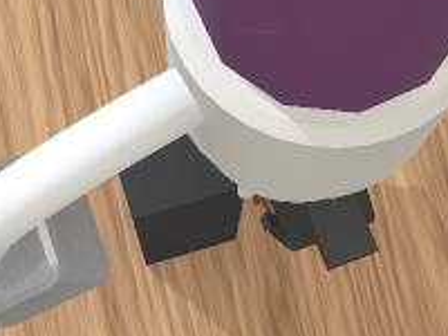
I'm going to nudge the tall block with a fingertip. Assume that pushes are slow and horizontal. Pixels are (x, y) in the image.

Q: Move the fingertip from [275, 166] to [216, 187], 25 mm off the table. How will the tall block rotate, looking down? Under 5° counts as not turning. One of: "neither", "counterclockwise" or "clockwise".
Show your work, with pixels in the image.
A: In the image, it goes mostly left.
The center of mass is at [178, 192]. Projected to the push's height, it's at [179, 201].
The push's line passes through the center of mass.
Pushing left, through the center of mass, slides it with almost no turn.
Answer: neither
